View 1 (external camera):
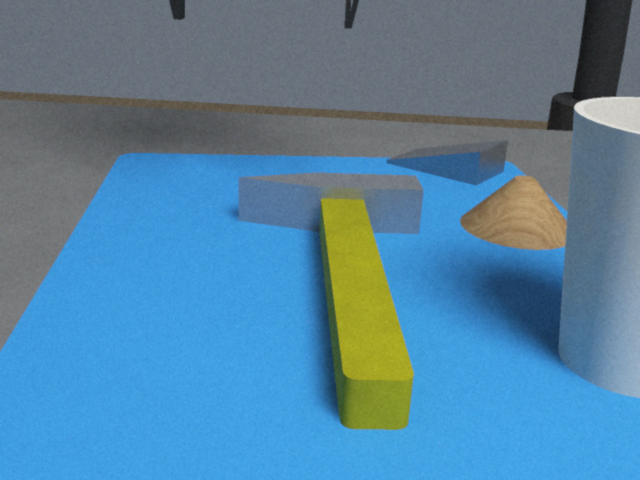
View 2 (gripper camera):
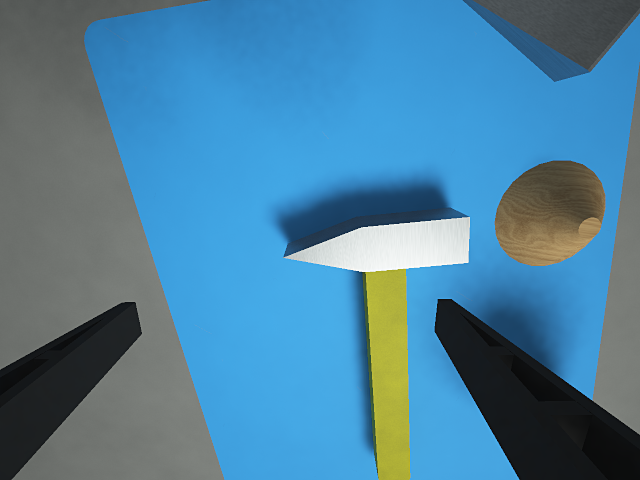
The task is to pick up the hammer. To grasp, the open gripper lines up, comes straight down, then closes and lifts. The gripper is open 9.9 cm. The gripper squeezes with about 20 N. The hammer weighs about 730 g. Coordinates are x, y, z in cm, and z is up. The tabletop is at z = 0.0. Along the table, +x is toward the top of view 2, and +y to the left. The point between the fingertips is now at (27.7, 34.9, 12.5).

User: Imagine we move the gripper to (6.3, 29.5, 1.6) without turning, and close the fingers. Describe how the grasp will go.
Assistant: It swings in the fingers, since they grip too far from its center of mass.

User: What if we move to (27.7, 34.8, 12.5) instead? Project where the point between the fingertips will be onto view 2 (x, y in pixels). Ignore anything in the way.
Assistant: (290, 316)

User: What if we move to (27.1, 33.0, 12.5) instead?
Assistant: (342, 333)

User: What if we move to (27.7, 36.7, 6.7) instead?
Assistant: (264, 256)

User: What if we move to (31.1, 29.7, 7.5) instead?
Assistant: (409, 192)
